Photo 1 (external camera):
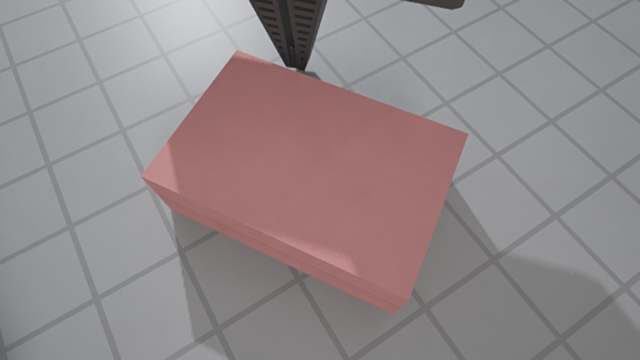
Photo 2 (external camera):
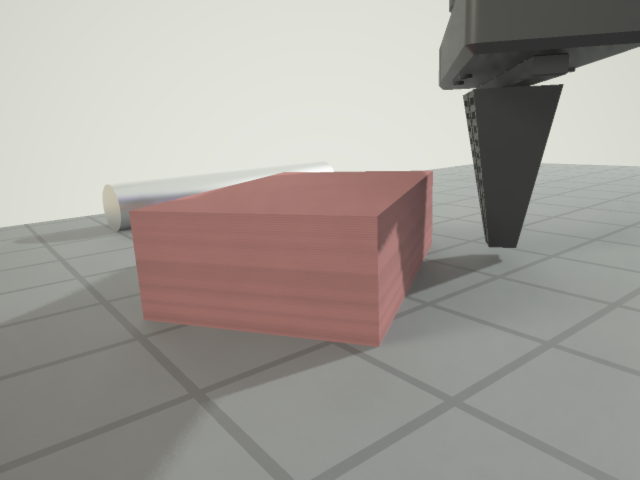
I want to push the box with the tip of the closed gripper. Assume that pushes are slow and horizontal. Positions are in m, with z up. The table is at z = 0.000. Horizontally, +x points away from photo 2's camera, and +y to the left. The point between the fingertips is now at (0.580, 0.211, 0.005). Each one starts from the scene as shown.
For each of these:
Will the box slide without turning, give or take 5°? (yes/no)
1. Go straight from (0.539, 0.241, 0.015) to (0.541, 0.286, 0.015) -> no
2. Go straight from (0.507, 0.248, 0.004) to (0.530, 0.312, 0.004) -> no
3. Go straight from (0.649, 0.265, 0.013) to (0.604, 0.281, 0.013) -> yes
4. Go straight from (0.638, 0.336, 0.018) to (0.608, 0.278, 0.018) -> no
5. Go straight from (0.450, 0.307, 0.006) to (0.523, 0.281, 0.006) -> no
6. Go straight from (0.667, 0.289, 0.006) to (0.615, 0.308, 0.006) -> no
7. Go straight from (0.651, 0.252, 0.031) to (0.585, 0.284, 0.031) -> yes
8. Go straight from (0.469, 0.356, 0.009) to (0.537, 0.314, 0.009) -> yes
